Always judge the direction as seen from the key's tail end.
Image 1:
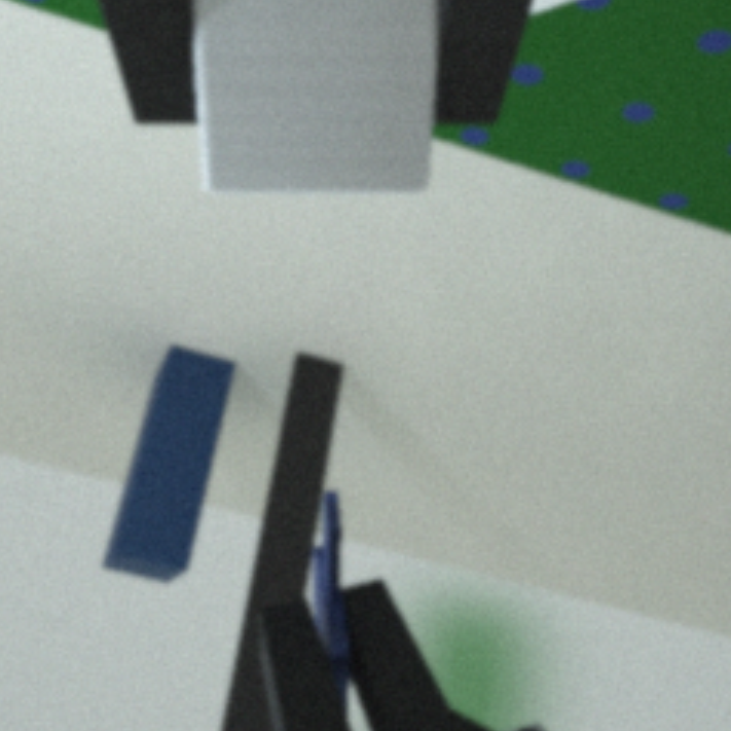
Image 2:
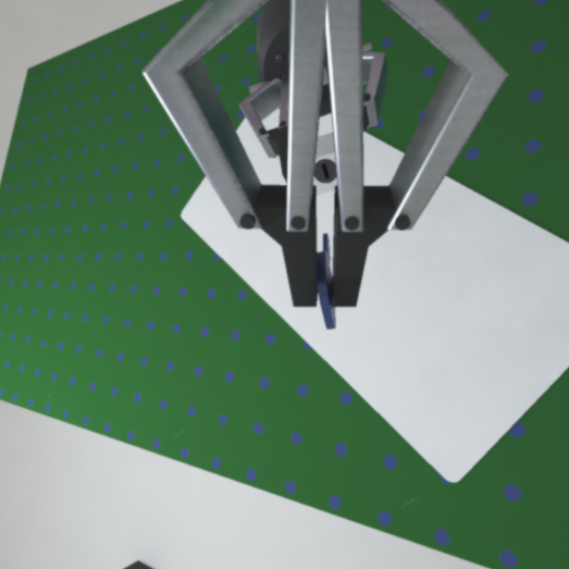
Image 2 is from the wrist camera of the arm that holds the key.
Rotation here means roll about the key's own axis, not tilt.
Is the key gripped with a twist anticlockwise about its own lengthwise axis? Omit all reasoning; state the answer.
Yes
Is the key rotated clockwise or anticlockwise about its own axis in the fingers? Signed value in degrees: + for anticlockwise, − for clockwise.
10
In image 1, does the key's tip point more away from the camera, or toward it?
Toward
